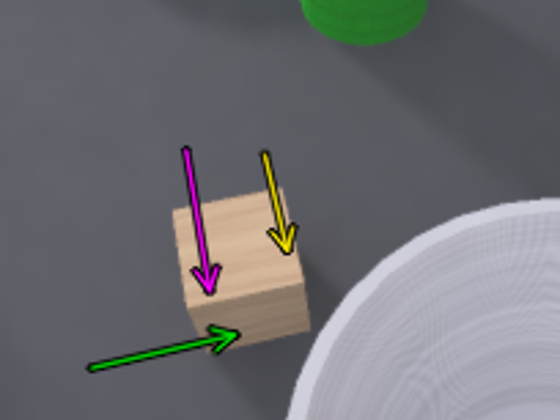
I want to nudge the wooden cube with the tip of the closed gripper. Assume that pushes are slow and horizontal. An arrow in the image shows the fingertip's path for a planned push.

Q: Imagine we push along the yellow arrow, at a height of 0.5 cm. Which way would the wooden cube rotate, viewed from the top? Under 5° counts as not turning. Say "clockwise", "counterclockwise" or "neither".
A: clockwise
